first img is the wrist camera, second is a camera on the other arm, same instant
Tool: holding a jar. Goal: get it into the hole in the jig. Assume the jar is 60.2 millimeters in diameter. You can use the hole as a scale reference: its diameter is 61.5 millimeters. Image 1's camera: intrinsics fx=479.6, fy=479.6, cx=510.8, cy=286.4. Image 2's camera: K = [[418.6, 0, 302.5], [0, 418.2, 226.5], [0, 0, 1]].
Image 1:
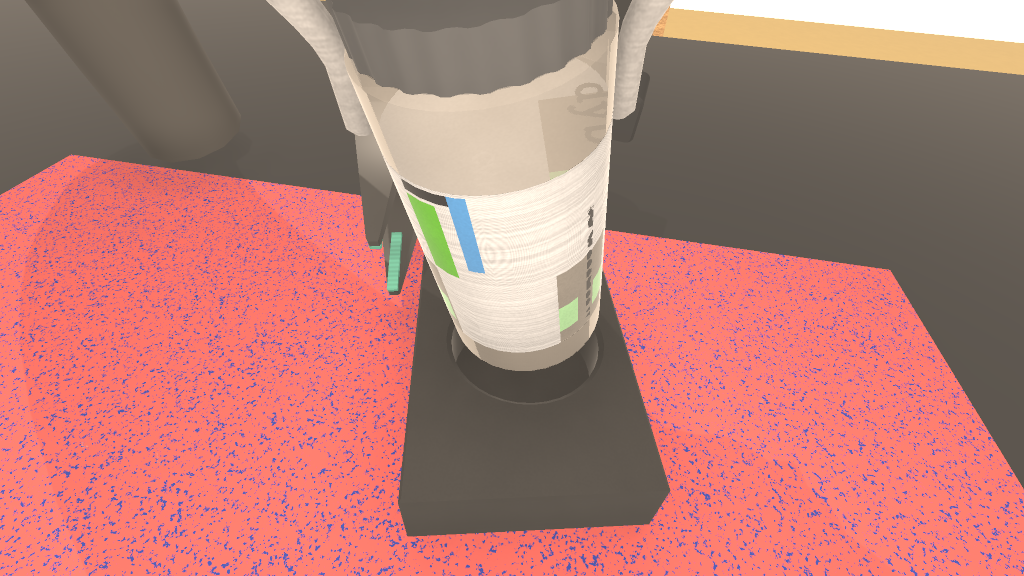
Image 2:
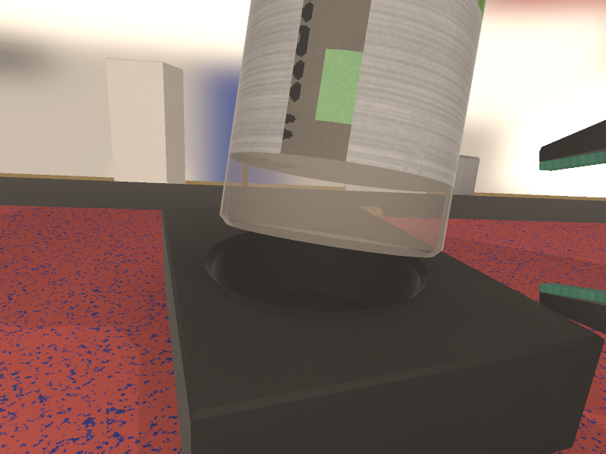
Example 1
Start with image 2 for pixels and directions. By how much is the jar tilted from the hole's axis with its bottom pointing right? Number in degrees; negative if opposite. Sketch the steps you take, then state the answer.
Bottom at (328, 238)
50 mm back along its center line: (357, 56)
If it were straight, that would be at (344, 42)
The difference has a component of 15.6 px right
At about 3.91 px/mm, that's 15.6 / 3.91 = 4.0 mm
Its upper end leans asin(4.0 / 50) = 5° that way, so its bottom points left
Answer: -5
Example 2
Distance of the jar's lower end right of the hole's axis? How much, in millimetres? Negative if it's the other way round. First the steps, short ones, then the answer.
Bottom at (328, 238), hole at (316, 258)
Gap along the axis ≈ 9.4 mm
Pushed straight in, it lands at (325, 269)
Its miss has a component of 10.4 px right
Scale that way ≈ 3.43 px/mm
Offset = 10.4 / 3.43 = 3.0 mm
Answer: 3.0
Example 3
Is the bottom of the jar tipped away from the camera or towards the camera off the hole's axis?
towards
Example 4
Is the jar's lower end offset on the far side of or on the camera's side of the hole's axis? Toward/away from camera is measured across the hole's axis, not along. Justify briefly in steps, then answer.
Image 2: bottom at (328, 238), hole at (316, 258)
Image 1: bottom at (526, 306), hole at (525, 336)
Let g be the gap along the axis, d the offset away from image 2's camera, and s the offset to the right in image 2
s ≈ 3.0 mm
In image 2 it looks 6.0 mm out along the axis: 0.93 g + 0.36 d = 6.0
In image 1 it looks 12.5 mm out along the axis: 0.65 g - 0.73 d + 0.19 s = 12.5
Solving: g = 9.5 mm, d = -7.9 mm
Answer: camera's side
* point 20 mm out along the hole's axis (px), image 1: (528, 303)
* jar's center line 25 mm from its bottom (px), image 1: (520, 271)
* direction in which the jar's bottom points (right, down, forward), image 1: [0.12, 0.56, 0.82]
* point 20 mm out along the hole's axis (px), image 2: (320, 193)
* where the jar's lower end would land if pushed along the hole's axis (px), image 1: (524, 321)
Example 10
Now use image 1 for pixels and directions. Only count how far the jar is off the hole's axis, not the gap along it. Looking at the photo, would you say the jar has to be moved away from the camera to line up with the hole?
No
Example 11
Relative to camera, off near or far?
Far
